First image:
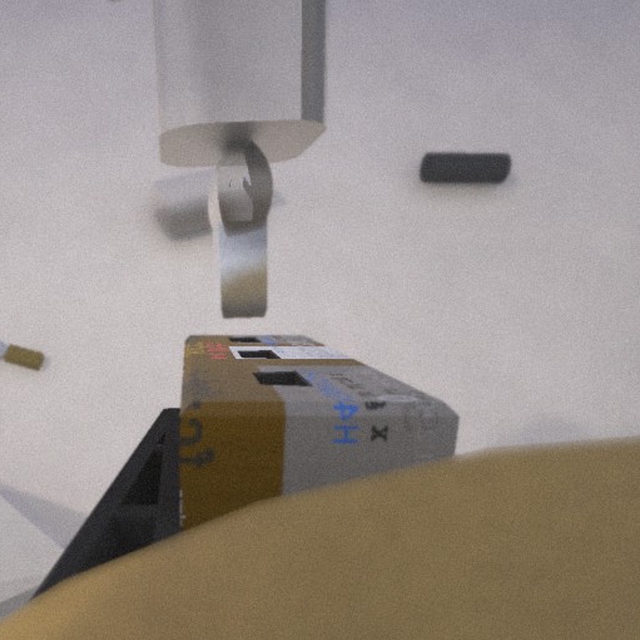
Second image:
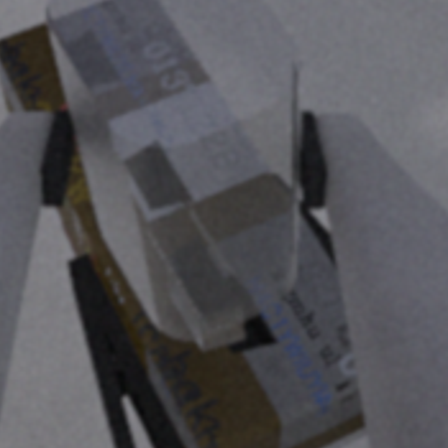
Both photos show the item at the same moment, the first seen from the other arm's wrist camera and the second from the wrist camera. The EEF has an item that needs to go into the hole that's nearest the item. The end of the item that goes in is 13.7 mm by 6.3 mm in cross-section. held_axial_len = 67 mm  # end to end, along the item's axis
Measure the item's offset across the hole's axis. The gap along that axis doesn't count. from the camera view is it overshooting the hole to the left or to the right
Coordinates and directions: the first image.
to the left
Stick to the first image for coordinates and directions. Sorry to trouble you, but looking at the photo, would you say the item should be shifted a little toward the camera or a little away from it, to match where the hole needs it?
away
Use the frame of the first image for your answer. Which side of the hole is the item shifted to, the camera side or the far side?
The camera side, 3 mm.
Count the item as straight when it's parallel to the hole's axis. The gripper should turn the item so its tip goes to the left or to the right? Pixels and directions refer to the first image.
So the tip goes to the left.
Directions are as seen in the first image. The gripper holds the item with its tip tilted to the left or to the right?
The tip is tilted to the right.
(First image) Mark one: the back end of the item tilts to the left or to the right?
left
